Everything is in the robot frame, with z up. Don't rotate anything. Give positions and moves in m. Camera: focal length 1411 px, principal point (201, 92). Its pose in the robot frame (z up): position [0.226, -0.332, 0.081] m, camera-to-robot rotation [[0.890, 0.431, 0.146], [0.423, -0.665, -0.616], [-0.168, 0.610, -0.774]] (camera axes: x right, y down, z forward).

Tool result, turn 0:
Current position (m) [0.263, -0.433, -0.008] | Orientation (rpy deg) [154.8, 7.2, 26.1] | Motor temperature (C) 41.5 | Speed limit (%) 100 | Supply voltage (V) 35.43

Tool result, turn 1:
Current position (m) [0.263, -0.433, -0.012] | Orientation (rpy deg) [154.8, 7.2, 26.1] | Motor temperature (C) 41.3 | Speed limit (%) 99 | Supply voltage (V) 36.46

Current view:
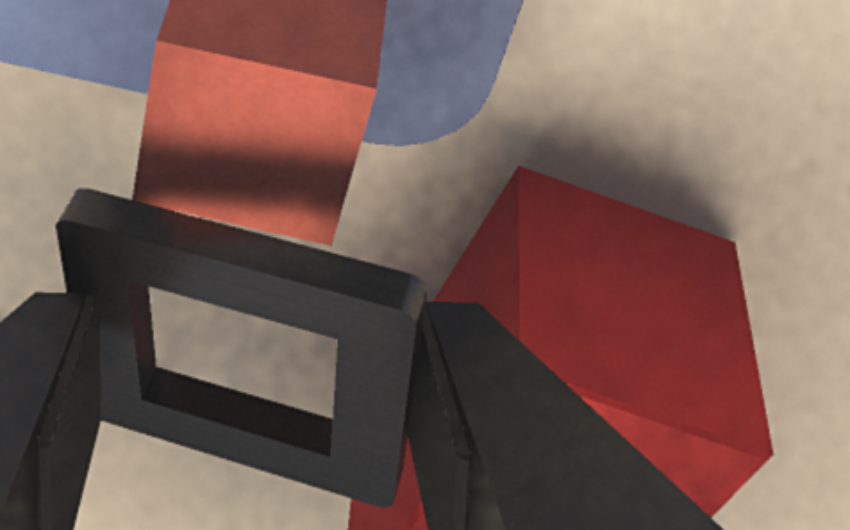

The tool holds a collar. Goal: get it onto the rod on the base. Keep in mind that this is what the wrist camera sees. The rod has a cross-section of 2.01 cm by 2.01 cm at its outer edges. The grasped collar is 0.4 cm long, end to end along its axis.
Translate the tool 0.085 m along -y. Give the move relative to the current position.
[0.000, -0.085, 0.000]

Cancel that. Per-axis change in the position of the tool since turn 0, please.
[0.000, 0.000, -0.004]

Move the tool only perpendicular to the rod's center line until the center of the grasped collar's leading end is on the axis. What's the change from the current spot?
[-0.010, 0.018, 0.000]
